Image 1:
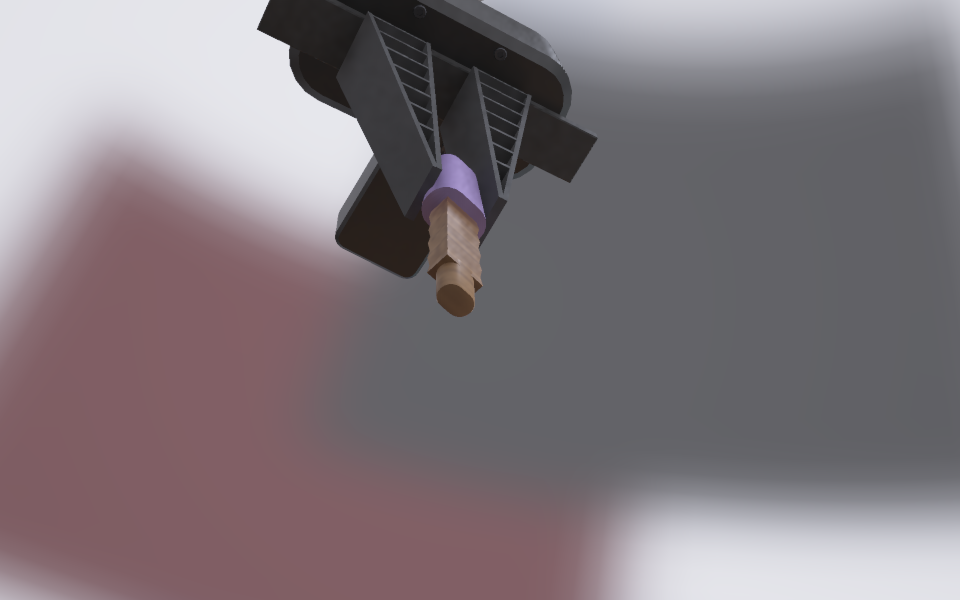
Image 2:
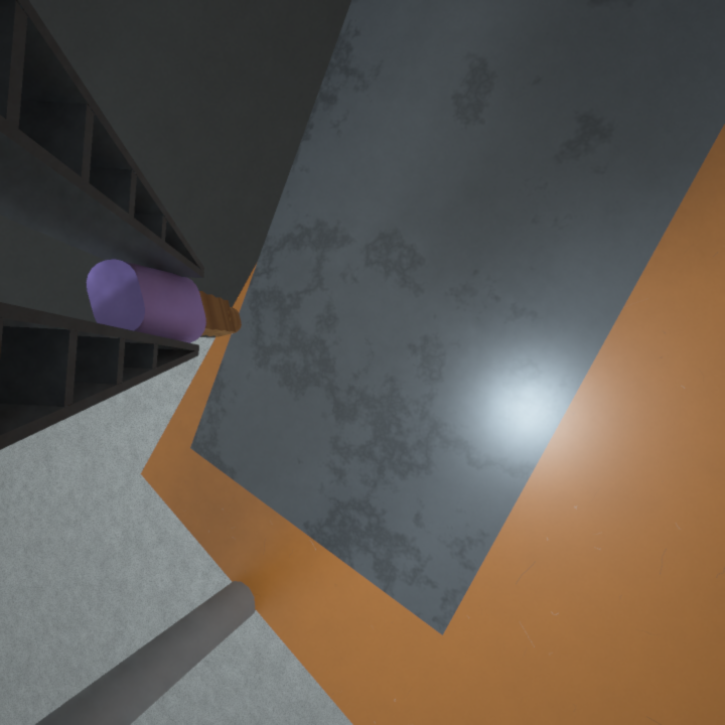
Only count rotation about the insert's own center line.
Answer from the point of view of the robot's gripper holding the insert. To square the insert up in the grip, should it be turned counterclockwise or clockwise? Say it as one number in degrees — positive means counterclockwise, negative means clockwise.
-17

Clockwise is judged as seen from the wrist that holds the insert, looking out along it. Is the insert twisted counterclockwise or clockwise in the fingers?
Counterclockwise

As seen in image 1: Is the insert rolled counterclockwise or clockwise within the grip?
Clockwise
